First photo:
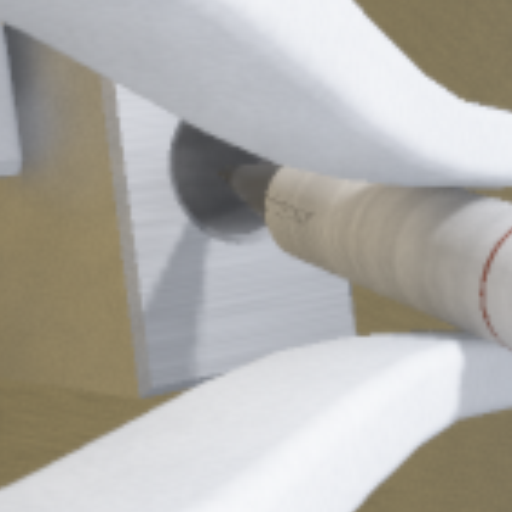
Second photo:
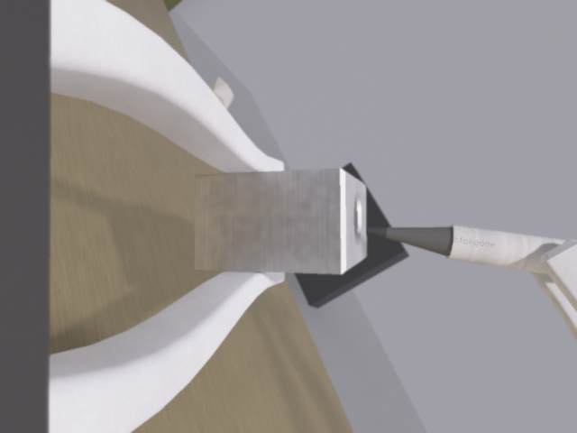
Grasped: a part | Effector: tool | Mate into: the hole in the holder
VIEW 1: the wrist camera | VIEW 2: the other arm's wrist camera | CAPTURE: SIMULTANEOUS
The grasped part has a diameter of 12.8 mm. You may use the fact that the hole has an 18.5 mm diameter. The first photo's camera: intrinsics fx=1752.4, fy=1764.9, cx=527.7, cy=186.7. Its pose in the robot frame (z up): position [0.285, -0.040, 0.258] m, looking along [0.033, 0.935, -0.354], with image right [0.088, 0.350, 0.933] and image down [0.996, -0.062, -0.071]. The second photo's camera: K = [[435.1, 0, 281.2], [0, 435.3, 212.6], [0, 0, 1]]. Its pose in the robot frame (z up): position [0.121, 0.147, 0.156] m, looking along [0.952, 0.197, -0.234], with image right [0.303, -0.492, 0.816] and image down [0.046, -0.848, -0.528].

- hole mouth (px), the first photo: (240, 164)
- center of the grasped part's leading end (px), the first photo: (223, 172)
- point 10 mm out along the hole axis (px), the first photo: (278, 161)
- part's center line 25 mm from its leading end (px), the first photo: (298, 199)
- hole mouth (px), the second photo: (357, 218)
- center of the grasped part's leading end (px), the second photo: (365, 229)
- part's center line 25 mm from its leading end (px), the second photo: (434, 239)
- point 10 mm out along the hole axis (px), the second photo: (384, 218)
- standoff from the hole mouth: 2.9 mm
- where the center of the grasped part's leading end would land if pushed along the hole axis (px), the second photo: (358, 229)
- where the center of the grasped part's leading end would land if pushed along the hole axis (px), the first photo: (212, 173)
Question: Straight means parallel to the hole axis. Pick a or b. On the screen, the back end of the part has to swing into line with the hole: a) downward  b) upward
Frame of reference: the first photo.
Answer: b
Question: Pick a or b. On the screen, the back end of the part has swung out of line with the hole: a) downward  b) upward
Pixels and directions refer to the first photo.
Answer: a
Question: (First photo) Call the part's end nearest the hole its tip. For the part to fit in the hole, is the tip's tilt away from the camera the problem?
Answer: Yes
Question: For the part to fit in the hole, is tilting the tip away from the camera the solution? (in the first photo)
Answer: No
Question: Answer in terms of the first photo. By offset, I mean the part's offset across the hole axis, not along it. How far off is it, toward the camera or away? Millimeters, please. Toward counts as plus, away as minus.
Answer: +4.3 mm
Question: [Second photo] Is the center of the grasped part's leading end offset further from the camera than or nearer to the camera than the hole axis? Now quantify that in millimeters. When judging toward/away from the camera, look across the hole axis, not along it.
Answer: 0.7 mm further
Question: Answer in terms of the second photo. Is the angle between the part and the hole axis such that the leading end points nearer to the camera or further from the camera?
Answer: nearer
